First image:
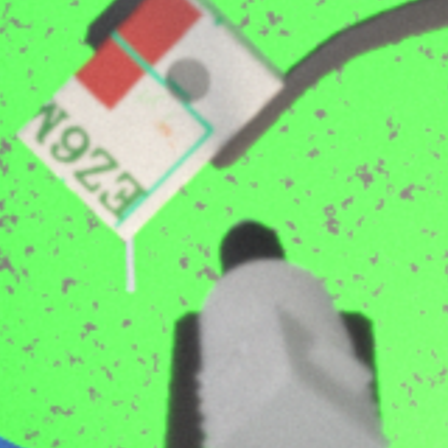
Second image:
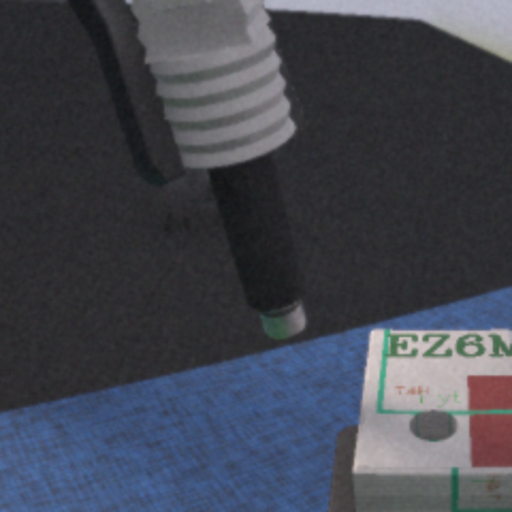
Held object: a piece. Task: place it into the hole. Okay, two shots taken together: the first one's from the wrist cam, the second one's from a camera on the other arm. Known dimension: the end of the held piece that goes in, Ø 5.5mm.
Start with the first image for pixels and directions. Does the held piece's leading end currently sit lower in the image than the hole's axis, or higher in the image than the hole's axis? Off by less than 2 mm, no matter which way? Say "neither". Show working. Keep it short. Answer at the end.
Tip at (246, 237), hole at (187, 80)
Gap along the axis ≈ 9.8 mm
Pushed straight in, it lands at (249, 217)
Its miss has a component of 136.9 px down in the image
Scale that way ≈ 7.38 px/mm
Offset = 136.9 / 7.38 = 18.6 mm
Answer: Lower
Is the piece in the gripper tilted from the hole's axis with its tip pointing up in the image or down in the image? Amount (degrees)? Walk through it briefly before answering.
Tip at (246, 237)
30 mm back along its center line: (272, 341)
If it were straight, that would be at (234, 319)
The difference has a component of 22.6 px down in the image
At about 9.35 px/mm, that's 22.6 / 9.35 = 2.4 mm
Its tail end leans asin(2.4 / 30) = 5° that way, so its tip points up in the image
Answer: Up, 5 degrees
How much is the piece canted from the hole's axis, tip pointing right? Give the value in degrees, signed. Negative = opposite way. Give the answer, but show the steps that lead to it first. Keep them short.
Tip at (246, 237)
30 mm back along its center line: (272, 341)
If it were straight, that would be at (234, 319)
The difference has a component of 37.8 px right
At about 10.14 px/mm, that's 37.8 / 10.14 = 3.7 mm
Its tail end leans asin(3.7 / 30) = 7° that way, so its tip points left
Answer: -7
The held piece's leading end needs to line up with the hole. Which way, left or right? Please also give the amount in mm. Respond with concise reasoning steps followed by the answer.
Tip at (246, 237), hole at (187, 80)
Gap along the axis ≈ 9.8 mm
Pushed straight in, it lands at (249, 217)
Its miss has a component of 61.2 px right
Scale that way ≈ 7.52 px/mm
Offset = 61.2 / 7.52 = 8.1 mm
Answer: Left, 8.1 mm
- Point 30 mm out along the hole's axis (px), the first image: (160, 117)
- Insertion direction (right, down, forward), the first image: [0.02, -0.07, 1.00]
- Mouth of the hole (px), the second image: (433, 425)
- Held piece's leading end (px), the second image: (285, 325)
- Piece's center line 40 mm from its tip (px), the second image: (204, 20)
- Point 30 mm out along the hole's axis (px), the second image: (432, 207)
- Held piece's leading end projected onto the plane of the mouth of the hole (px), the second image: (293, 386)
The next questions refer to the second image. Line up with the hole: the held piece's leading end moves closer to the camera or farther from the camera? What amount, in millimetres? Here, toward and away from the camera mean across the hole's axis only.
Closer, 9.8 mm
